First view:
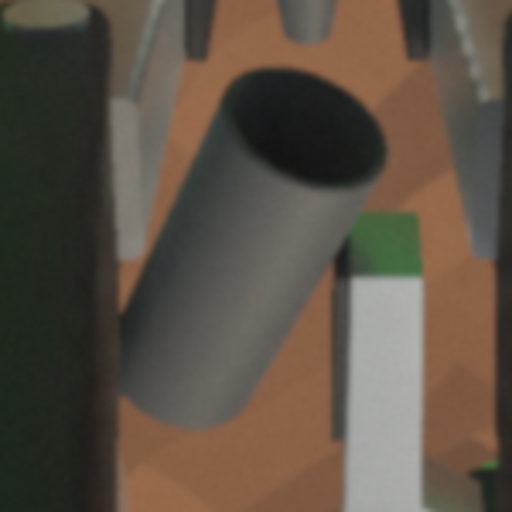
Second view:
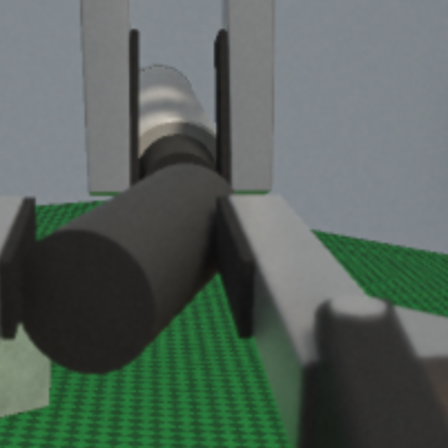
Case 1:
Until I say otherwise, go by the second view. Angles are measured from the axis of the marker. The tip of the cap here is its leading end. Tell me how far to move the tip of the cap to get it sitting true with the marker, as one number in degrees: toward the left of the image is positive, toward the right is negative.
20.8°
